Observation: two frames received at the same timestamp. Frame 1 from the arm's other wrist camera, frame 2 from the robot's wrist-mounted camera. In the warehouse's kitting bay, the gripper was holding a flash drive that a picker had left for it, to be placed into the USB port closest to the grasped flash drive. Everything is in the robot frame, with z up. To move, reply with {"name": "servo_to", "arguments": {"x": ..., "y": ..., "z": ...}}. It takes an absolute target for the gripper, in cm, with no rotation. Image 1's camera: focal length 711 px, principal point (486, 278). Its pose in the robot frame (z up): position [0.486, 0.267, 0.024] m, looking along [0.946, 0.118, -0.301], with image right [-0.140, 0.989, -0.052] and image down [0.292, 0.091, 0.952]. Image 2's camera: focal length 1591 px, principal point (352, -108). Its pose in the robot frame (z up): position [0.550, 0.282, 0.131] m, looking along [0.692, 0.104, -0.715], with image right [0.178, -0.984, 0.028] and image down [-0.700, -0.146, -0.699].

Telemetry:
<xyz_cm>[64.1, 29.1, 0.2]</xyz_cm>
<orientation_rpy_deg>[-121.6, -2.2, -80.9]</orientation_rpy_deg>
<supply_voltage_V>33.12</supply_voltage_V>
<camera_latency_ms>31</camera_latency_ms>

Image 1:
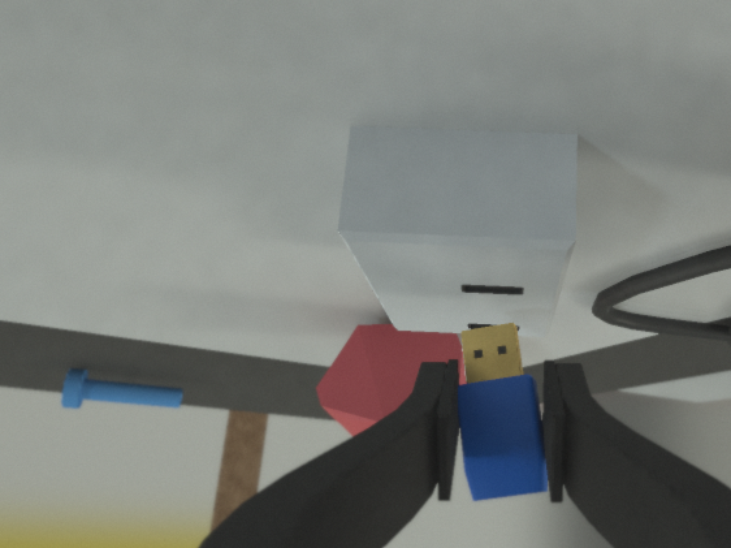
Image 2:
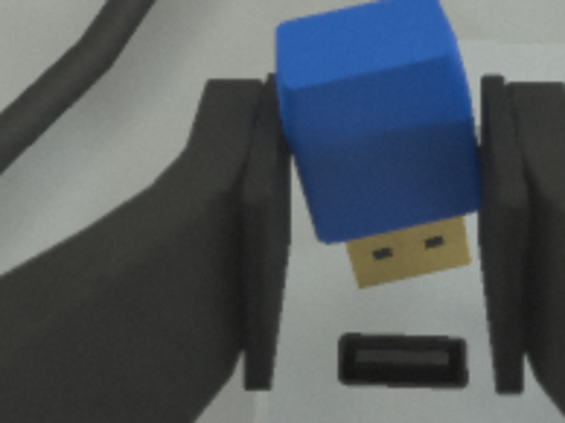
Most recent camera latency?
31 ms
